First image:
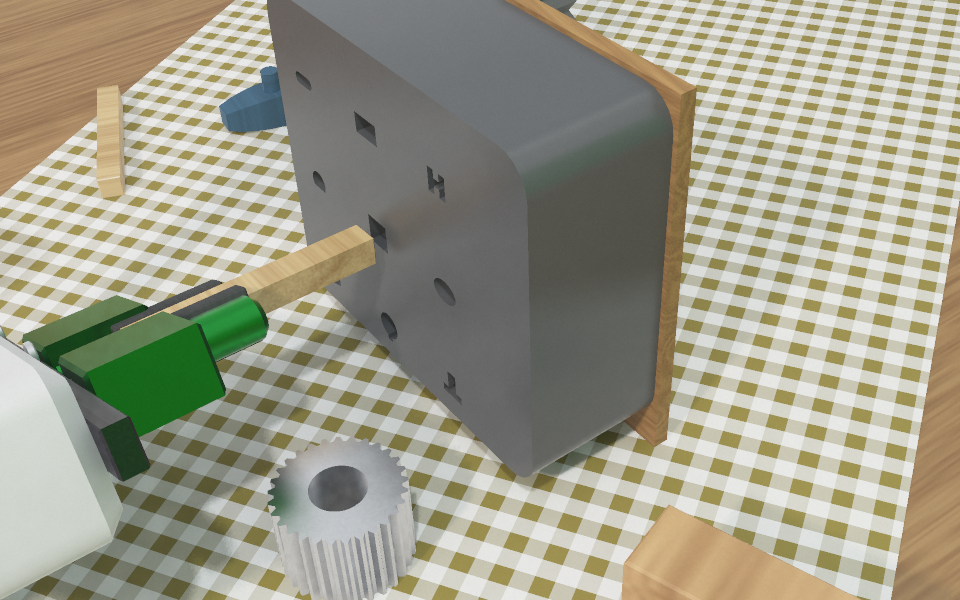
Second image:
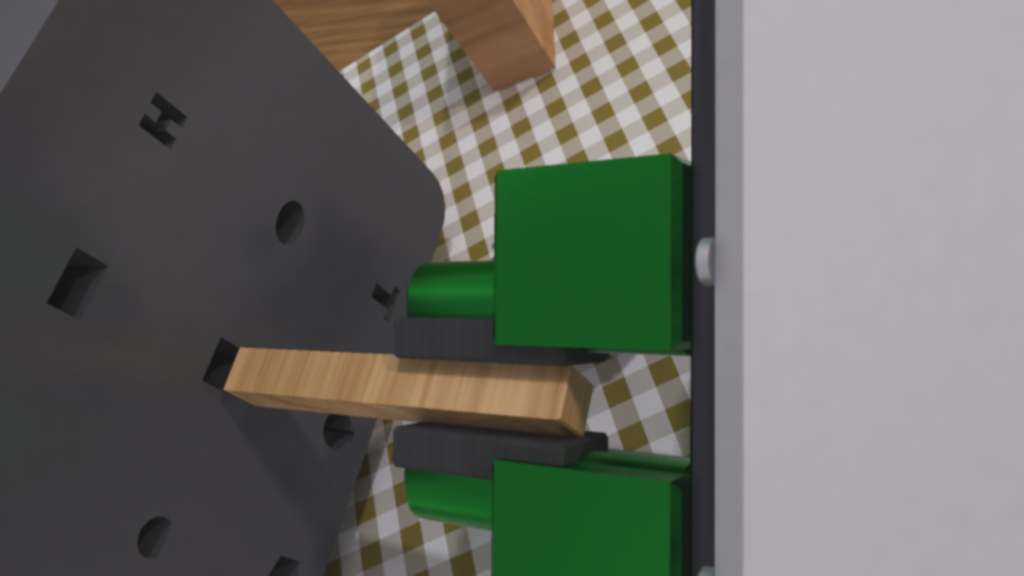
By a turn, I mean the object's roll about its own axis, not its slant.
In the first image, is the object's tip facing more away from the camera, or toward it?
Away
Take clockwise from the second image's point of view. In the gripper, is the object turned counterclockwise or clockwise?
Clockwise
